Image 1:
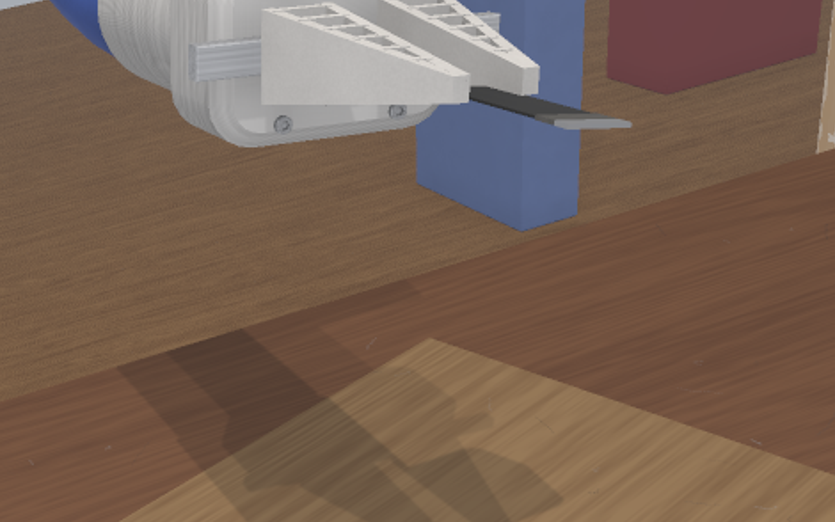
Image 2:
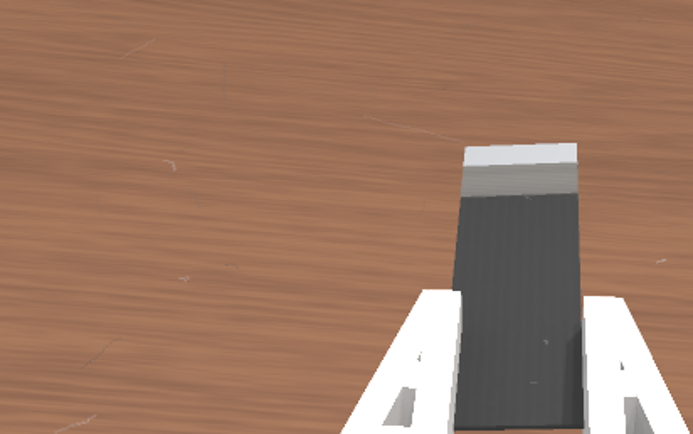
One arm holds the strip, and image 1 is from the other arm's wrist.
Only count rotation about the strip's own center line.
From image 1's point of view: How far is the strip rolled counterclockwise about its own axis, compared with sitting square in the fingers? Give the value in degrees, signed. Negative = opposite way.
-5

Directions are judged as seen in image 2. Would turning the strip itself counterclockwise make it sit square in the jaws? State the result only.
no

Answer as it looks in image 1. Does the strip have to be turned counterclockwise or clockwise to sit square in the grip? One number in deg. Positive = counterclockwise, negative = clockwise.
5

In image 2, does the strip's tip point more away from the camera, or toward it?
away
